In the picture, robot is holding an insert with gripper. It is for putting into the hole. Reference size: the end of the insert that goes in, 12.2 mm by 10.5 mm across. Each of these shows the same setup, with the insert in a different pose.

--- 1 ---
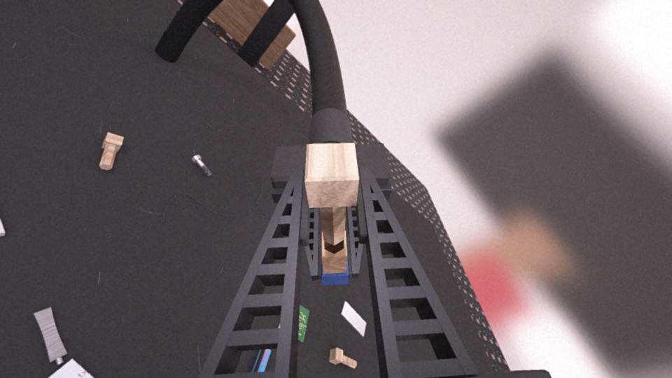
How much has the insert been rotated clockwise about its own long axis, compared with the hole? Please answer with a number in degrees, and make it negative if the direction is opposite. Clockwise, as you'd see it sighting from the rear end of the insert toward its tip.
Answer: 0
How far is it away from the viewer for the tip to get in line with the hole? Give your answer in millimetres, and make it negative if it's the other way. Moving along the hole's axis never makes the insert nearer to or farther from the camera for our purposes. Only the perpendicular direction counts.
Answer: 0.0
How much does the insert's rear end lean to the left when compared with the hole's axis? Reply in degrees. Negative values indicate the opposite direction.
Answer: 0
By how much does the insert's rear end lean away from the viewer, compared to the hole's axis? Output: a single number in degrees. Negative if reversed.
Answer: 0
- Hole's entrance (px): (334, 243)
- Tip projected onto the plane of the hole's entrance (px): (334, 243)

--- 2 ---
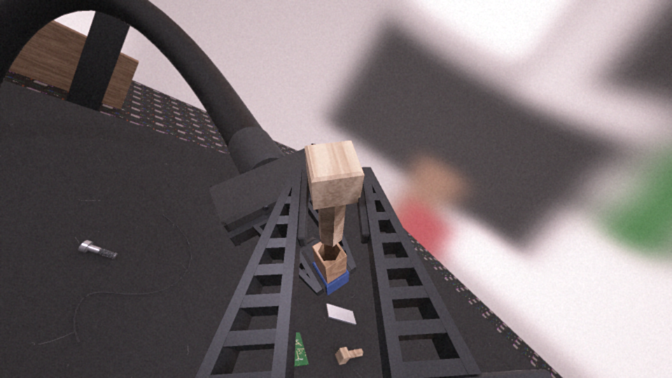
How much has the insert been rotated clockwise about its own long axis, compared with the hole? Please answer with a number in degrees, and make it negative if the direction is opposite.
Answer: 20
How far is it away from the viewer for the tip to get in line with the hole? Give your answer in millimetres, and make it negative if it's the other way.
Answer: -1.6
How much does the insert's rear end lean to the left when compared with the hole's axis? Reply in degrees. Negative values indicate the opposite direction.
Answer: -2
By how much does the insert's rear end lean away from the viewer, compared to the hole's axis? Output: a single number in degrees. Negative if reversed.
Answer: 1
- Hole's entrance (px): (329, 250)
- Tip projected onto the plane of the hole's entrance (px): (331, 248)

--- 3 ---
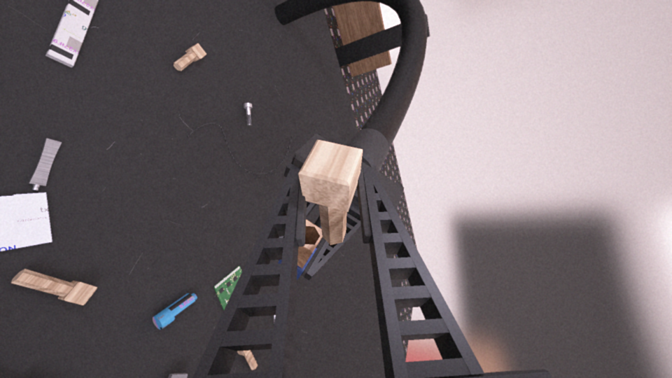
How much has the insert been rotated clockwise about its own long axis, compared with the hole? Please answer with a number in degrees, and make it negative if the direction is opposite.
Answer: -9
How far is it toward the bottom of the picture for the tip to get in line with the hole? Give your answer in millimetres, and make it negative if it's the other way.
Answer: -4.9
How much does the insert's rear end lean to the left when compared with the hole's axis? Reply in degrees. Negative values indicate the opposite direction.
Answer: 19
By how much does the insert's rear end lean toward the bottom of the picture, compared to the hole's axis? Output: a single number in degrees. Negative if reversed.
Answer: 0
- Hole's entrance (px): (309, 235)
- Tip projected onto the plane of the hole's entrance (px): (325, 245)

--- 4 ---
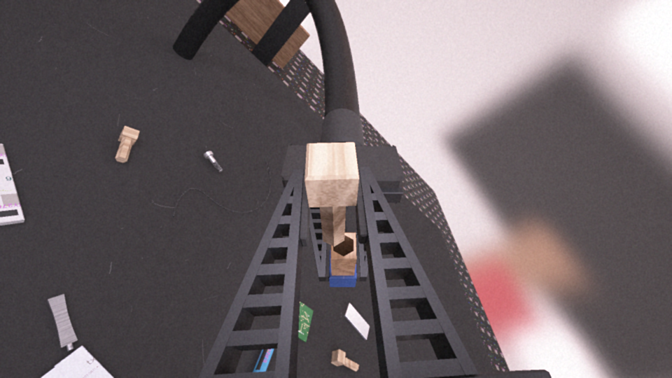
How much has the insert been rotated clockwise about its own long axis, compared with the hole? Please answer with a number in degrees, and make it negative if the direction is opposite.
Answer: -3
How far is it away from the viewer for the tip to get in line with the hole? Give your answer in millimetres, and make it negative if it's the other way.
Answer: -1.0
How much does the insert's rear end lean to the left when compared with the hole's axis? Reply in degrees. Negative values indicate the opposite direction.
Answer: 0
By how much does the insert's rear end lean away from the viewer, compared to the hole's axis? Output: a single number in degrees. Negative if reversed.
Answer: 1
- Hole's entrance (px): (343, 245)
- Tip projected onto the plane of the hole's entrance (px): (333, 243)

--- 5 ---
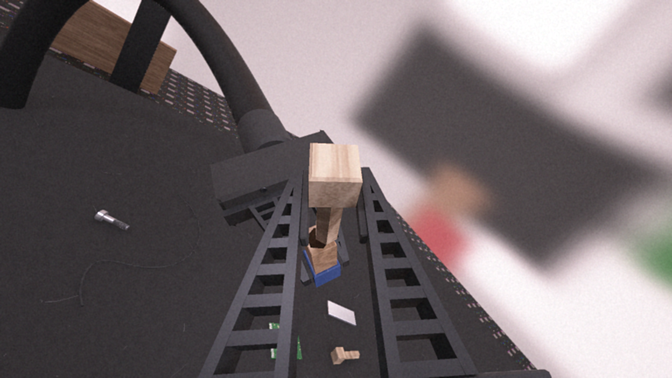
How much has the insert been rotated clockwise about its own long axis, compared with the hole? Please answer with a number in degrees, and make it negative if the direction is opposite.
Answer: 23
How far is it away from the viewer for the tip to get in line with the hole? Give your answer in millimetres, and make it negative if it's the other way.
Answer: -1.5
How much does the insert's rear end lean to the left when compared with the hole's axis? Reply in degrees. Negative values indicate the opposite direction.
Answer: -5
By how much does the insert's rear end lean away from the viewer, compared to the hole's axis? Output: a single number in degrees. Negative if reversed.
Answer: -1
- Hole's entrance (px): (318, 238)
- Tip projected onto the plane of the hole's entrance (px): (326, 234)

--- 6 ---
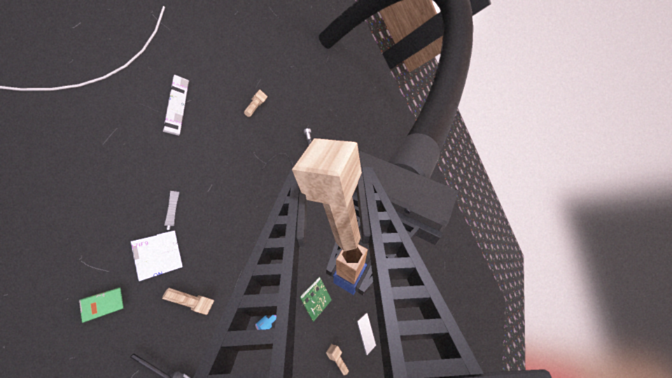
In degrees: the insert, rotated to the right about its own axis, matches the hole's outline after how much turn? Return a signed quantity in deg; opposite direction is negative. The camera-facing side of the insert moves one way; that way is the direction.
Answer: -10
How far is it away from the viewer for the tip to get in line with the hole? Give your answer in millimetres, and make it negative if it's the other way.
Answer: 5.1
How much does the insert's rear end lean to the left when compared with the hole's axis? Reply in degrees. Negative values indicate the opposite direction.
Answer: 11
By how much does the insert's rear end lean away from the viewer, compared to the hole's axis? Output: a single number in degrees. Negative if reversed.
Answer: 5
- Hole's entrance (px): (352, 254)
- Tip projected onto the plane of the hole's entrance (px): (346, 262)

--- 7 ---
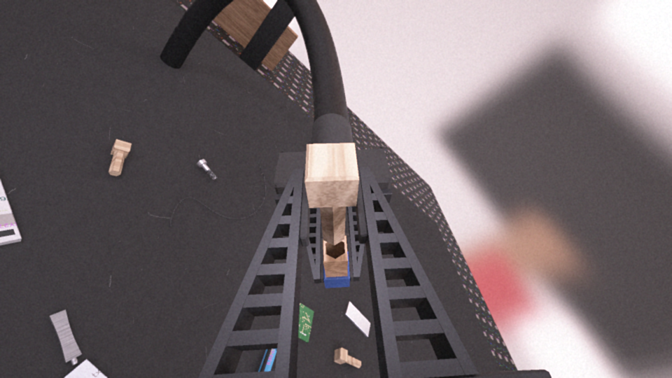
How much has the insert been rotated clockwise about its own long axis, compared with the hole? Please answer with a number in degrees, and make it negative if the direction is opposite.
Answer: 0
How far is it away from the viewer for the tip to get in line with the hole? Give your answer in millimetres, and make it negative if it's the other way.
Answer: 0.0
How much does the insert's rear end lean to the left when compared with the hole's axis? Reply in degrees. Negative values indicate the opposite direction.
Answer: -1
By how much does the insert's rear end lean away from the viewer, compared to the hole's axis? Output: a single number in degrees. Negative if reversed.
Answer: 0
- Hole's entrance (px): (335, 248)
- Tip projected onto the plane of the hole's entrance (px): (334, 248)

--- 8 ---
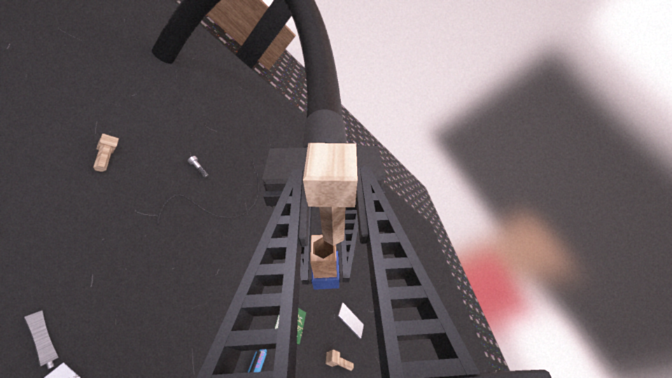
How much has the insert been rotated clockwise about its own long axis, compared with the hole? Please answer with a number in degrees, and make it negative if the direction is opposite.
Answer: 4
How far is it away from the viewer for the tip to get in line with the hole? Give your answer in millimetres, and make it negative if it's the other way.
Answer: -1.9
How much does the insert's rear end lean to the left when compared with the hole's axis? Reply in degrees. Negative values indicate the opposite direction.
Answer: 0
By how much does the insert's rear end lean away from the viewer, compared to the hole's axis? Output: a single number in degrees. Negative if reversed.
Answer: 0
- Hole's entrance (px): (323, 247)
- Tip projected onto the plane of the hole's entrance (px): (334, 243)
